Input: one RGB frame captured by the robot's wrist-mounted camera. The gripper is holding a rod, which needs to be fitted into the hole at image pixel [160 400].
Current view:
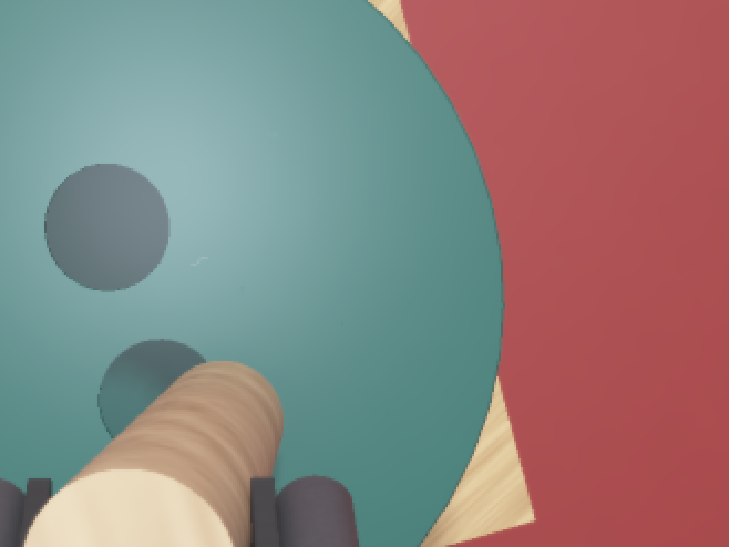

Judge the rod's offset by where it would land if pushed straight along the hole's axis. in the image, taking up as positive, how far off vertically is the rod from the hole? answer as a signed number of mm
-2.0 mm
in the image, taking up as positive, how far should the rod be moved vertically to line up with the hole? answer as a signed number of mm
+2.0 mm
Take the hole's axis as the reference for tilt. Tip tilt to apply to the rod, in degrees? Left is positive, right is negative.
+5°
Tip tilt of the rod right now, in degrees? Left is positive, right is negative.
-5°
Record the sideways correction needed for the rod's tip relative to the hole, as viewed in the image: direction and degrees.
Left, 5°
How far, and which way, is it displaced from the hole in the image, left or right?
8.8 mm right
